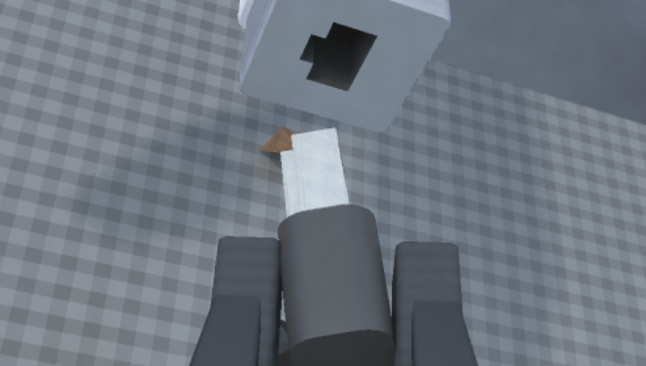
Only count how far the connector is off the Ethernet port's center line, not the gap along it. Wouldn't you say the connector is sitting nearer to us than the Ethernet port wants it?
No
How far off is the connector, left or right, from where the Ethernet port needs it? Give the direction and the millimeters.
2.7 mm left
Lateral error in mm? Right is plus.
-2.7 mm
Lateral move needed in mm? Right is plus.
2.7 mm
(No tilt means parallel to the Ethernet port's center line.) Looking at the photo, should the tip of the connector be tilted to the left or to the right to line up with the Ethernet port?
To the right.
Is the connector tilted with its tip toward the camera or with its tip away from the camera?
It's tilted 2° with its tip toward the camera.
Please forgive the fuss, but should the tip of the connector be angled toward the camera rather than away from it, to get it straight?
No
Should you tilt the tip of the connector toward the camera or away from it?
away
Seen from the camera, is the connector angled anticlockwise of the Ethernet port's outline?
Yes
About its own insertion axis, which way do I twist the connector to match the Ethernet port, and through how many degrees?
Clockwise, through 28 degrees.
